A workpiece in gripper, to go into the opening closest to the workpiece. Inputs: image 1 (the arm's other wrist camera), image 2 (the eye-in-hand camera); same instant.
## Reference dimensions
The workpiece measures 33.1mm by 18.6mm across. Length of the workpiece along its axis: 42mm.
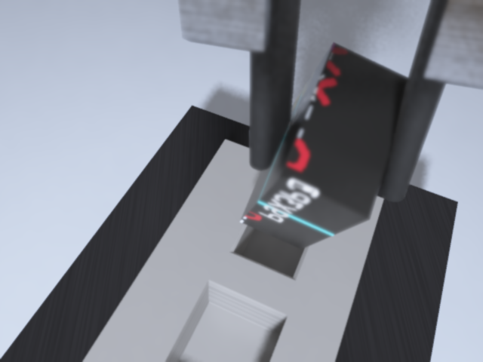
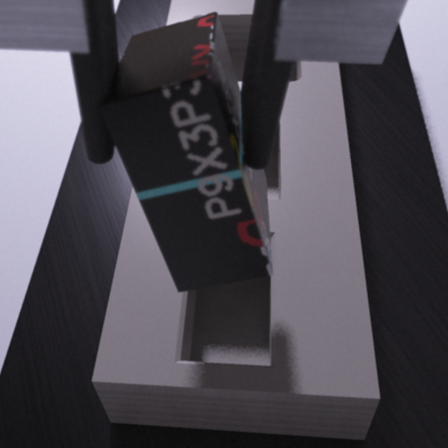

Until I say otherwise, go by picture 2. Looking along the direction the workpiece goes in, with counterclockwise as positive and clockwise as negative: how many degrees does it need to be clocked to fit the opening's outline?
-4°
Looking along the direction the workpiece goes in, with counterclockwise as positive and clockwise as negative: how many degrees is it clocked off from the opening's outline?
4°
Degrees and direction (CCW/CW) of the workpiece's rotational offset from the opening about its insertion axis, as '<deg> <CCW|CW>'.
4 CCW
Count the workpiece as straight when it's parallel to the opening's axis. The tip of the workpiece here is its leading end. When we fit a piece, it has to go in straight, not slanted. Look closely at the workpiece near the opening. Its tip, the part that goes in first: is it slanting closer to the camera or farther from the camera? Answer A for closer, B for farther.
A
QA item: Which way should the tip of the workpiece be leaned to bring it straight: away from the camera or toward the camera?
The tip should be leaned 16° away from the camera.
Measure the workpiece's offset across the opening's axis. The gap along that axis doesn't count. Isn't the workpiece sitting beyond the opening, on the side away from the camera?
Yes
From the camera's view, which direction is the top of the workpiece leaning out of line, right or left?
Left
